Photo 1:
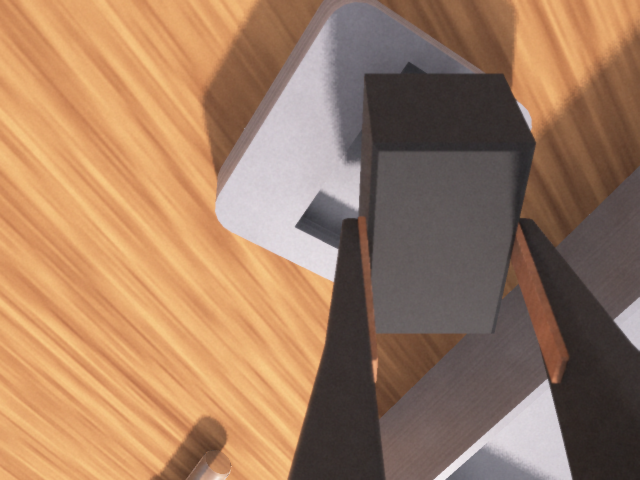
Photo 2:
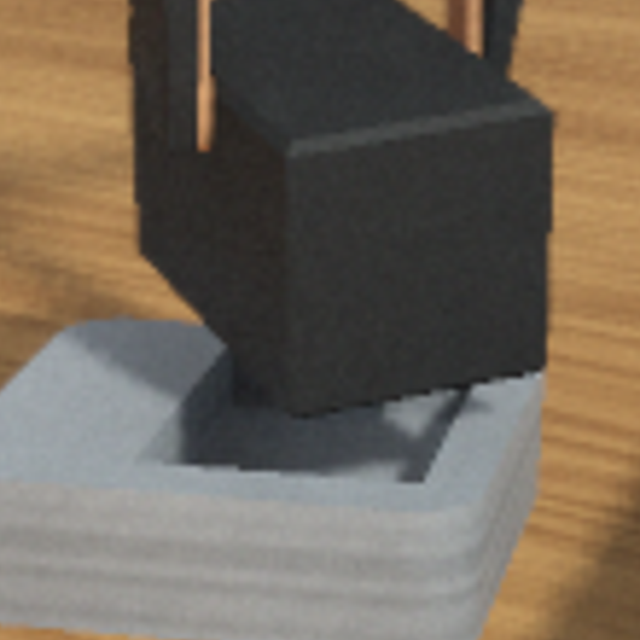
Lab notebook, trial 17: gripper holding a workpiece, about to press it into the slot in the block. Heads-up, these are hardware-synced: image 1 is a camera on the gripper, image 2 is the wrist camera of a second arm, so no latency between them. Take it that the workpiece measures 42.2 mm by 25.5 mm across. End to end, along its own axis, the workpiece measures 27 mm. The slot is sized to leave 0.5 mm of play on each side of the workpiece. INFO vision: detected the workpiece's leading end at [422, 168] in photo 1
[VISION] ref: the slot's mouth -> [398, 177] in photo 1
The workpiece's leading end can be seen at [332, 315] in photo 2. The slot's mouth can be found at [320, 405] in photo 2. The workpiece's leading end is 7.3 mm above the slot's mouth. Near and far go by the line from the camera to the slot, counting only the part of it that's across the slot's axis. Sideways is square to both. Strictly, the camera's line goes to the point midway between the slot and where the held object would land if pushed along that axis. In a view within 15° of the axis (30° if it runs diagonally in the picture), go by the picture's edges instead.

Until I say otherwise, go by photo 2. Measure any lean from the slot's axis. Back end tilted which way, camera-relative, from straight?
Toward the camera.

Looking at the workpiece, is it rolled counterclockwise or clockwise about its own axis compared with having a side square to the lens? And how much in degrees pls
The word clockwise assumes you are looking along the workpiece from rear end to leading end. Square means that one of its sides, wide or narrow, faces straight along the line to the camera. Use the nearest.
22.1° counterclockwise

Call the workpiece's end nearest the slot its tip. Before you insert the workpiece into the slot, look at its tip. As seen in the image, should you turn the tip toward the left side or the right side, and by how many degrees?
The left side, 1.7 degrees

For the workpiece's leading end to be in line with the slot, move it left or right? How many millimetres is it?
0.9 mm left

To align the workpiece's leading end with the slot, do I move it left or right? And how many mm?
0.9 mm left

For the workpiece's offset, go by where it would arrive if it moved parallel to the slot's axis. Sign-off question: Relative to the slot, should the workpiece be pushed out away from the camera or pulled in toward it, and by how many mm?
In toward the camera, 6.3 mm

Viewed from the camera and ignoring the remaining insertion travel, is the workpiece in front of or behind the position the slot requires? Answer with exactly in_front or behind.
behind

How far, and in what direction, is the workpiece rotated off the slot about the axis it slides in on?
33.0 degrees counterclockwise

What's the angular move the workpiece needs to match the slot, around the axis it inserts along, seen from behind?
33.0 degrees clockwise
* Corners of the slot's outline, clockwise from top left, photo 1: [408, 61], [508, 126], [390, 276], [294, 227]
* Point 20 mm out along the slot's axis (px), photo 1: [418, 222]
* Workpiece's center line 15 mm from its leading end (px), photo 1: [431, 211]
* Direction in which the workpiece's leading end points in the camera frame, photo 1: [0.00, -0.62, 0.79]
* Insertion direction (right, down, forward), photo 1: [-0.09, -0.50, 0.86]
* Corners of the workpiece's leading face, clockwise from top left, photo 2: [149, 261], [363, 223], [532, 374], [296, 420]
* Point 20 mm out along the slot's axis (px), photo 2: [325, 202]
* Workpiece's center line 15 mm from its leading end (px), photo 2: [330, 171]
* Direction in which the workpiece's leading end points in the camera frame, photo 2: [0.06, 0.87, 0.48]
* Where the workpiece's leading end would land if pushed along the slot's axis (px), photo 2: [330, 386]
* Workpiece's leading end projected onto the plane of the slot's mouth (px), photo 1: [415, 153]
